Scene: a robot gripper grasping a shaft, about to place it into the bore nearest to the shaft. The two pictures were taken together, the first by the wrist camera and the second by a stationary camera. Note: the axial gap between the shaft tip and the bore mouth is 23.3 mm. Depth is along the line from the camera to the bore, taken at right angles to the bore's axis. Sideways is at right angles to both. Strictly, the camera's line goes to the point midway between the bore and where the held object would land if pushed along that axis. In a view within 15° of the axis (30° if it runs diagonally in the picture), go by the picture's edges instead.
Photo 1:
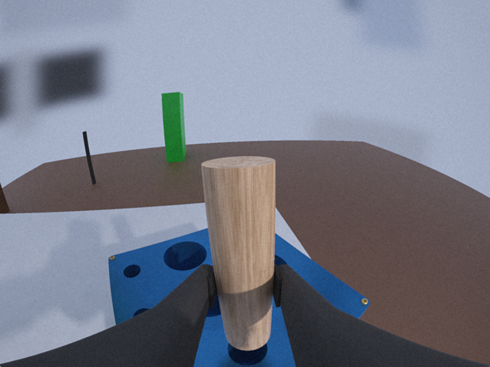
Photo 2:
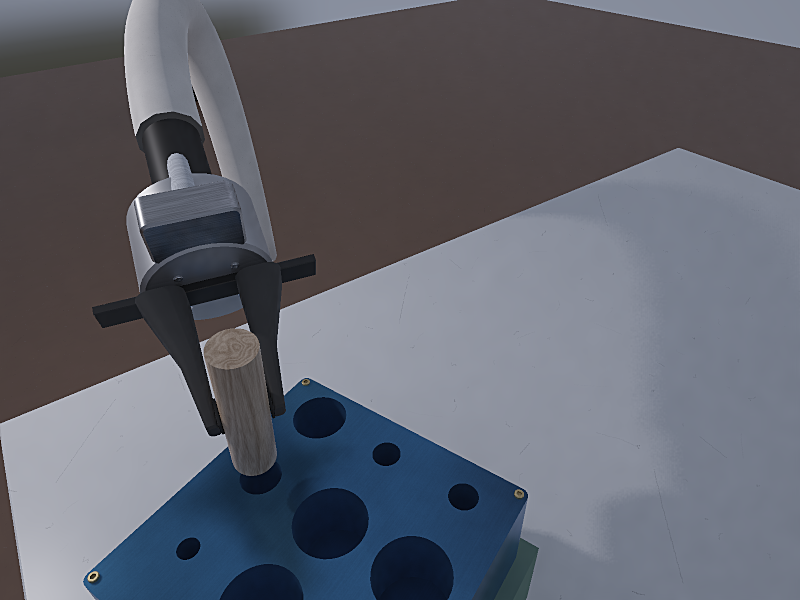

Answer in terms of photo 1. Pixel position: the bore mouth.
[247, 348]

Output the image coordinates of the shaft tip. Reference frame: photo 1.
[247, 332]

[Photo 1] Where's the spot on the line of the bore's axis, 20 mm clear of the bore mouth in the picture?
[247, 337]

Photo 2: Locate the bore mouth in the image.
[260, 476]

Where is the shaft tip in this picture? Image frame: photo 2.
[254, 455]

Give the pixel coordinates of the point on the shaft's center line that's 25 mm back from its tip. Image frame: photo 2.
[249, 433]

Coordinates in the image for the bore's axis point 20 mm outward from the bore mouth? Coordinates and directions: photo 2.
[255, 456]

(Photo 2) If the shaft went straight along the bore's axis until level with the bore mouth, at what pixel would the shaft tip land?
[261, 478]

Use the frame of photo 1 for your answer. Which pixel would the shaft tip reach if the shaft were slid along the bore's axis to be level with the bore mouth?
[247, 345]

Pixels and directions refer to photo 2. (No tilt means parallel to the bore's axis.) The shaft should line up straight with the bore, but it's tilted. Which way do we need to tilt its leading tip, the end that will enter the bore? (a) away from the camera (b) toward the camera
b

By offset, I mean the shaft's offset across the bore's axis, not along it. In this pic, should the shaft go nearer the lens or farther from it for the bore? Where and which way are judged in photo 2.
Farther

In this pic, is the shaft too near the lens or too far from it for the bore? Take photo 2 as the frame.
Too near

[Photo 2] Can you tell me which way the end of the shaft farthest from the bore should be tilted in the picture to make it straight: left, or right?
Left

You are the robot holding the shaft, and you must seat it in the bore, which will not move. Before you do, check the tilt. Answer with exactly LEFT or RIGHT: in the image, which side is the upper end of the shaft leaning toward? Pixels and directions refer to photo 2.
RIGHT

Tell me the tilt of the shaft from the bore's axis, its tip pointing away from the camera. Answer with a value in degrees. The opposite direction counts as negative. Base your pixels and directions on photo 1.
-7

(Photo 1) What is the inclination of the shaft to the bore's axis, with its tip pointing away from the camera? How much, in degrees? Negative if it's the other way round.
-7
